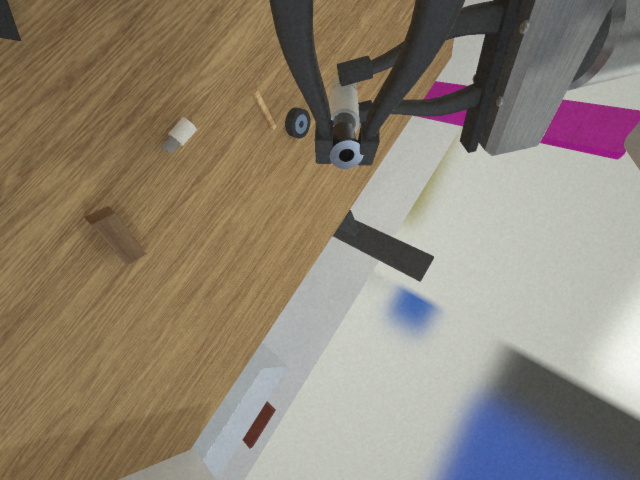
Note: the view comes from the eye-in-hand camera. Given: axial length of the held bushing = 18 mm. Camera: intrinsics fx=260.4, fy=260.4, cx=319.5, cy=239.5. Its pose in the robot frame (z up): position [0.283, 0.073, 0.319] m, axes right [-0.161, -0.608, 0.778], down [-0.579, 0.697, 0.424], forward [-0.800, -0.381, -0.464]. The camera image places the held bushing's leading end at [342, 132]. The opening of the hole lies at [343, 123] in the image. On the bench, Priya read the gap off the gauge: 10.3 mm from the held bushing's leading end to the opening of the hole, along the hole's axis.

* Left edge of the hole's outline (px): [332, 124]
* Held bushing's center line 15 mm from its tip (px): [346, 151]
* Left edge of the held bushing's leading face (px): [331, 133]
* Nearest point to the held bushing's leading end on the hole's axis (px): [344, 135]
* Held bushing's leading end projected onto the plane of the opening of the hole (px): [342, 121]
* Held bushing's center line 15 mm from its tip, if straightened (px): [343, 151]
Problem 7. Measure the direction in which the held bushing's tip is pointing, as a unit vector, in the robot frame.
[0.02, -0.76, -0.65]
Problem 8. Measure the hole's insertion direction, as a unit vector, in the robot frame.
[0.00, -0.82, -0.58]
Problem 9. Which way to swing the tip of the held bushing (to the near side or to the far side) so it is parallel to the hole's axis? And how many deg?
Far side, 1°
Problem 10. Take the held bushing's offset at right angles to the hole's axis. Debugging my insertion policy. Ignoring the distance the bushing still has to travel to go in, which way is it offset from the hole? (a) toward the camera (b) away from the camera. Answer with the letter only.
a
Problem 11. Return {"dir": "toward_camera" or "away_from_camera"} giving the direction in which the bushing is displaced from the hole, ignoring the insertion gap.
{"dir": "toward_camera"}
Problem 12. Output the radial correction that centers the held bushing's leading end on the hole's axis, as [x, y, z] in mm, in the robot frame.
[-1.6, -0.2, 0.3]
